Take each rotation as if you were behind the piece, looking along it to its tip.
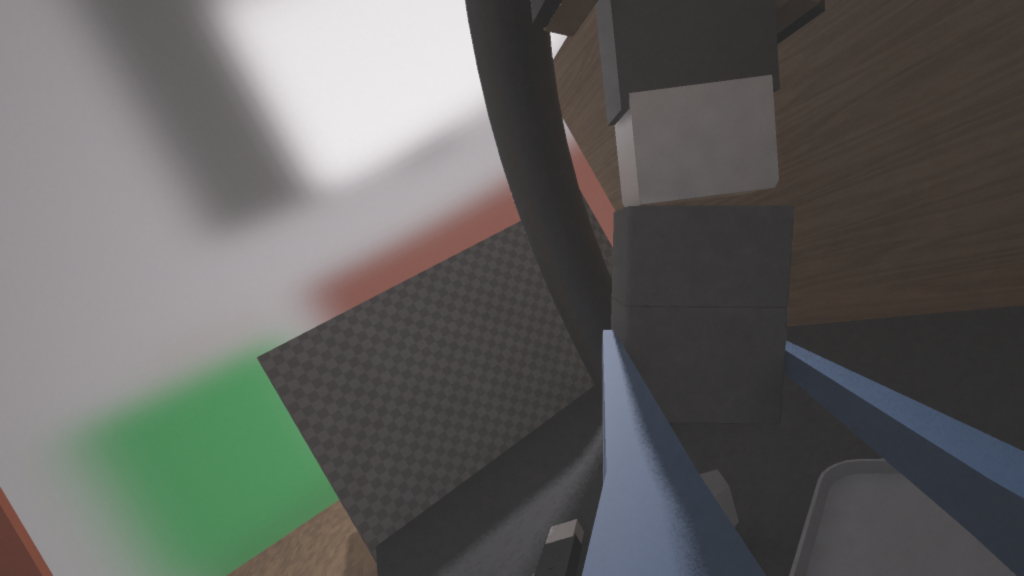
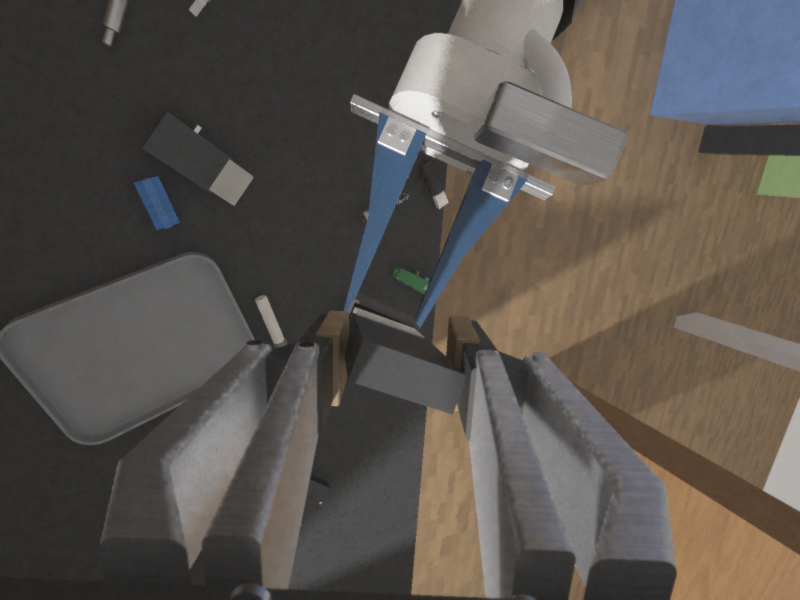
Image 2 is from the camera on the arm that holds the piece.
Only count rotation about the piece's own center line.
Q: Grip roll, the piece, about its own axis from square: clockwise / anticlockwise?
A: clockwise
